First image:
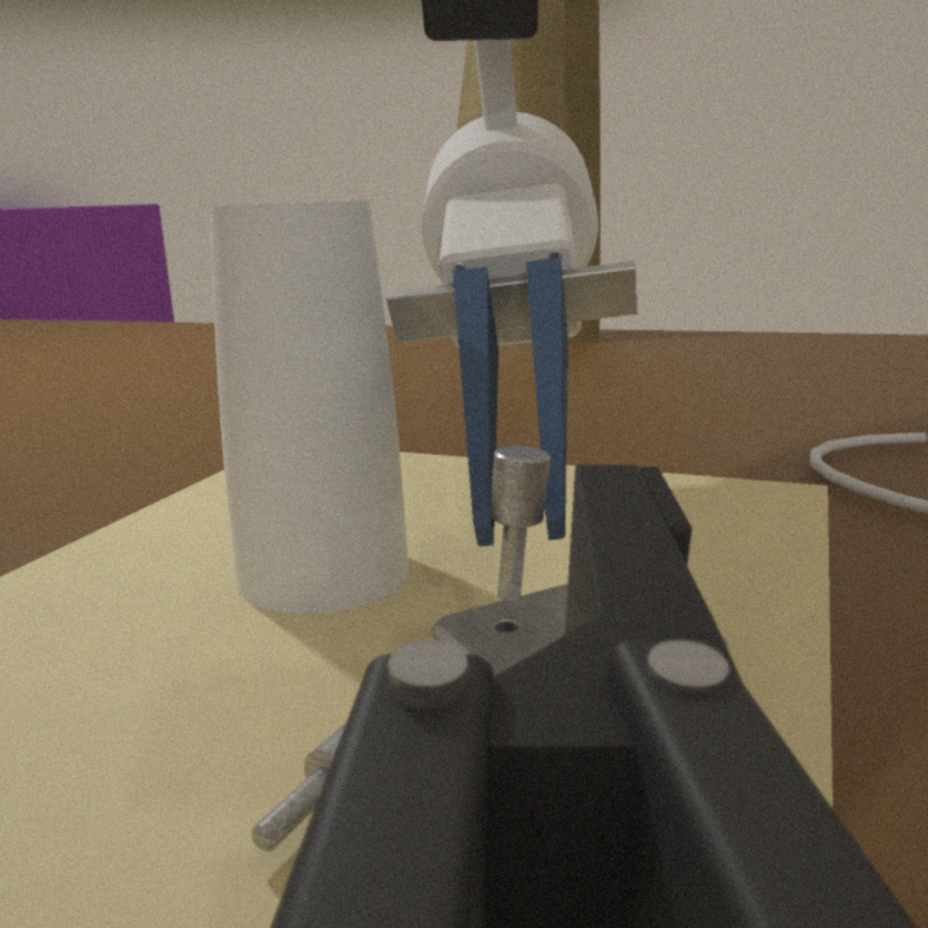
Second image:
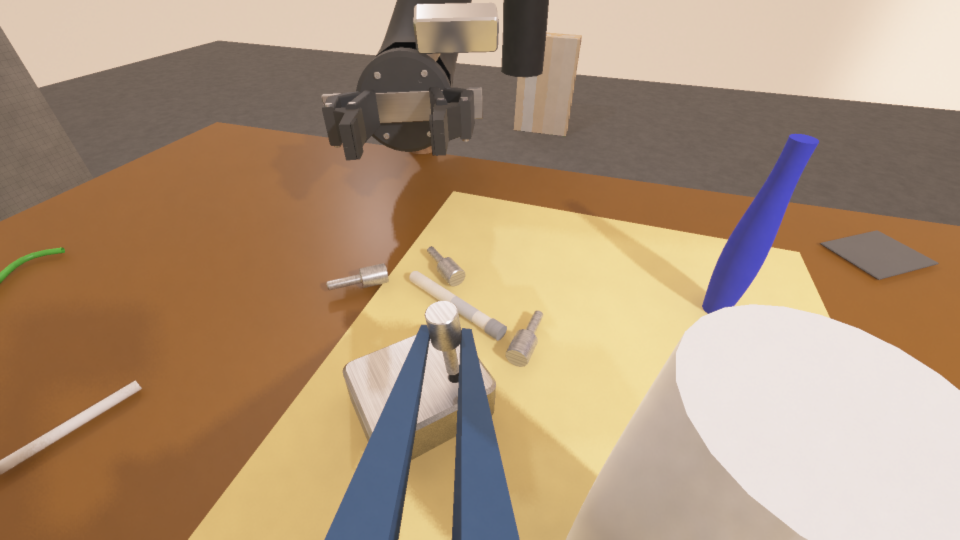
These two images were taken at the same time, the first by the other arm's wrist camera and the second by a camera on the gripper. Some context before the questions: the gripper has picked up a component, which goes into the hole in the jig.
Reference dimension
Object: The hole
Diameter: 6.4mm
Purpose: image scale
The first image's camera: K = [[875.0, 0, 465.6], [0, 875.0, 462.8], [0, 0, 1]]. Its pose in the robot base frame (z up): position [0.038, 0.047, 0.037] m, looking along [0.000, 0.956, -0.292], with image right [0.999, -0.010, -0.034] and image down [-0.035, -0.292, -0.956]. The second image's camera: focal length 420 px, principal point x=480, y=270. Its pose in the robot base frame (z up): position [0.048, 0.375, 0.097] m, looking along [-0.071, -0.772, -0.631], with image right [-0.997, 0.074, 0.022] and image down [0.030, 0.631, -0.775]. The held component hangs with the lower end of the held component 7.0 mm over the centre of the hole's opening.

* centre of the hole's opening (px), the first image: x=506, y=625
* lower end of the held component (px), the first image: x=508, y=598
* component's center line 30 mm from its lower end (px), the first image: x=519, y=488
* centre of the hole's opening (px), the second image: x=455, y=376
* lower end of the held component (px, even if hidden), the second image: x=453, y=370
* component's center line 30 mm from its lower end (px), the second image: x=444, y=327
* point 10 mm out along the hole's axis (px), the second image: x=454, y=363
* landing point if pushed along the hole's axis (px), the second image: x=453, y=379
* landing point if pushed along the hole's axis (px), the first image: x=509, y=622
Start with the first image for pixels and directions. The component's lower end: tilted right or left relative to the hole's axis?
left
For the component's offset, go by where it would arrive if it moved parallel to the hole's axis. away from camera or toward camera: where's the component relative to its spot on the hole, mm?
away from camera, 1.8 mm
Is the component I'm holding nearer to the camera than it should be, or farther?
It's farther than it should be.
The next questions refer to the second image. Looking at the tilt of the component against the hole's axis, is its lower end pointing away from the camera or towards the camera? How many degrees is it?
0°
